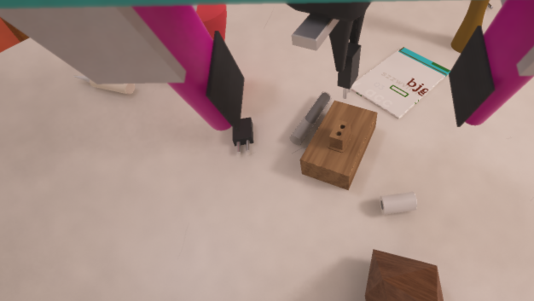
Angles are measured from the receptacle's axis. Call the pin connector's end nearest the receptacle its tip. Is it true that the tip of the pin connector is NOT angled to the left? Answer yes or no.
no

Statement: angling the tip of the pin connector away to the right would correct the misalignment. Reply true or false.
true

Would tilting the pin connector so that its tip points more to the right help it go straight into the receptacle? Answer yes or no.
yes

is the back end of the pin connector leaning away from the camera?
yes

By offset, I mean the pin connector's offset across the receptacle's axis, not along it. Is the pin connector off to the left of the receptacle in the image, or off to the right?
It's off to the right.

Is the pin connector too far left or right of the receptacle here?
right
